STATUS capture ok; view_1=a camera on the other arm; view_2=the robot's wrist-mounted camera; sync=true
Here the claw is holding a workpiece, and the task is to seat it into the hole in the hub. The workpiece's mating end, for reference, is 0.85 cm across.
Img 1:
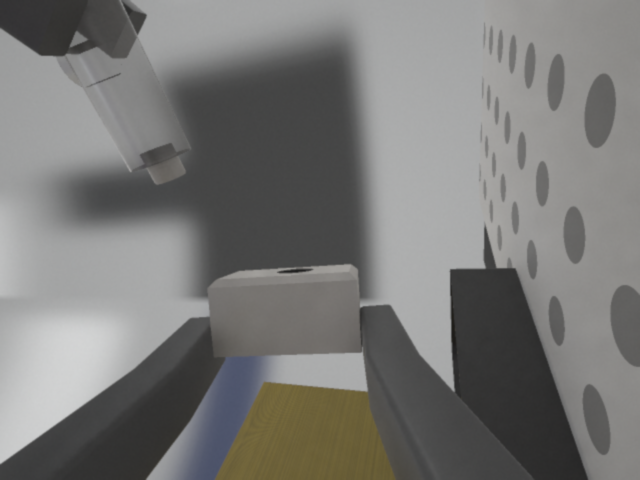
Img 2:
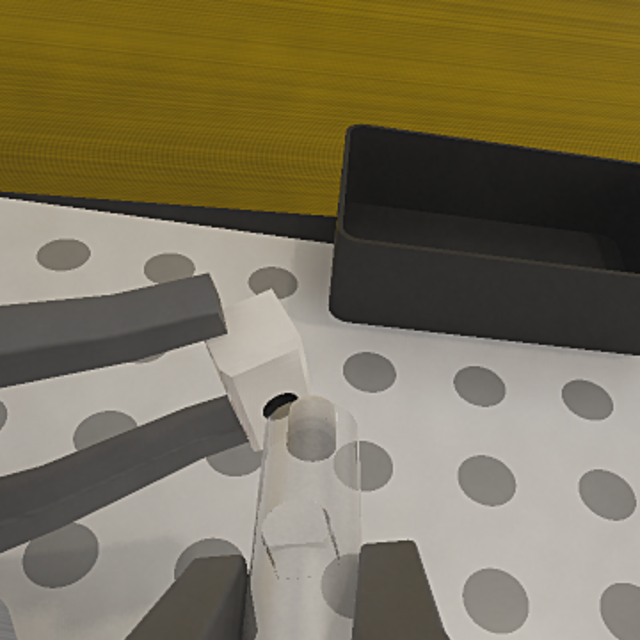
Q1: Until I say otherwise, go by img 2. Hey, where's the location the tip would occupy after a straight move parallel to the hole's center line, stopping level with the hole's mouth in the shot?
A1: (257, 315)
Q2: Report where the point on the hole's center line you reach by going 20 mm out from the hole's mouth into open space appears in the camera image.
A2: (315, 469)
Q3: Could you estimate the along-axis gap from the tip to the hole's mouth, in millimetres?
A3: 27.0 mm
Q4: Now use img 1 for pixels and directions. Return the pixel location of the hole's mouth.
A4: (295, 270)
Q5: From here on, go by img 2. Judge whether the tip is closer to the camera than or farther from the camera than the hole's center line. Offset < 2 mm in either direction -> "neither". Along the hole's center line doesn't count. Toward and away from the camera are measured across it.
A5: closer
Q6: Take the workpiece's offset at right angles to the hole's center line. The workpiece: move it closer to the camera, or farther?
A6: Farther
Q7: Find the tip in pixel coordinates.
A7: (312, 411)
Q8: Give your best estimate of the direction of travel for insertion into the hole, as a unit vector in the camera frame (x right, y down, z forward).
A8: [-0.46, -0.74, 0.50]
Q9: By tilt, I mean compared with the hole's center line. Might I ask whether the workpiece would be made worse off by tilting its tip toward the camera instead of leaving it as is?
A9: No
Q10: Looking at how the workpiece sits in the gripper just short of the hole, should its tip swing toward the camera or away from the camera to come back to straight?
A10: Its tip should swing 15° toward the camera.
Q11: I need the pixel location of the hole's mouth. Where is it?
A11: (281, 406)
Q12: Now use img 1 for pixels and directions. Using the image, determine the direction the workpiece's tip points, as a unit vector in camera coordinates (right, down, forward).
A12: [0.30, 0.85, 0.43]
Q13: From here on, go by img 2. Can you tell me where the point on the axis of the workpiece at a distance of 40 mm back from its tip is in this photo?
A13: (304, 618)
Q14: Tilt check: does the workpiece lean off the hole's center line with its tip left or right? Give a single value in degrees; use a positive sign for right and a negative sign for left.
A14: 23
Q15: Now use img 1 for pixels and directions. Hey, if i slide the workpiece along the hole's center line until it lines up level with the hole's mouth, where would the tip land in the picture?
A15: (180, 277)
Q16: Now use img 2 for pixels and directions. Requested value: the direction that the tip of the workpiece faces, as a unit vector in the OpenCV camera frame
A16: [-0.02, -0.73, 0.68]
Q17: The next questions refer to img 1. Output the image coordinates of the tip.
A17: (171, 178)
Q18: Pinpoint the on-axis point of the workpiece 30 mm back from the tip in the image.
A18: (108, 58)
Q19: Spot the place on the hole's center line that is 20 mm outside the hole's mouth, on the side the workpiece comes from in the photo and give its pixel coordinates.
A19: (289, 193)
